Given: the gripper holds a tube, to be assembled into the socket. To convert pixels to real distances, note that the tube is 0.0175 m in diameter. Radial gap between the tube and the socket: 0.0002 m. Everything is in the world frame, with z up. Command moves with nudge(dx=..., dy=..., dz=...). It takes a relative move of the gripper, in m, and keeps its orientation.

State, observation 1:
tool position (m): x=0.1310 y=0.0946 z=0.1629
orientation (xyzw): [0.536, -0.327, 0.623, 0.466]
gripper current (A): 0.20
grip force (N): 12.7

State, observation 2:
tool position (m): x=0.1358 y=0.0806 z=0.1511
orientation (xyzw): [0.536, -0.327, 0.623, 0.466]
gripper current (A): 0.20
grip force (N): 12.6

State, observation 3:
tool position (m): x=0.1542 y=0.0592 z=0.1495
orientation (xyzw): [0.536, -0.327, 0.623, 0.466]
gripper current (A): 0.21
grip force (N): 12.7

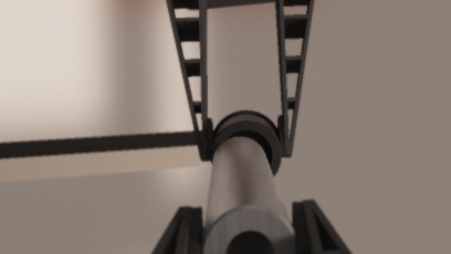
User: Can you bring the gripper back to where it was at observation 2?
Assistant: nudge(dx=-0.0184, dy=0.0214, dz=0.0016)
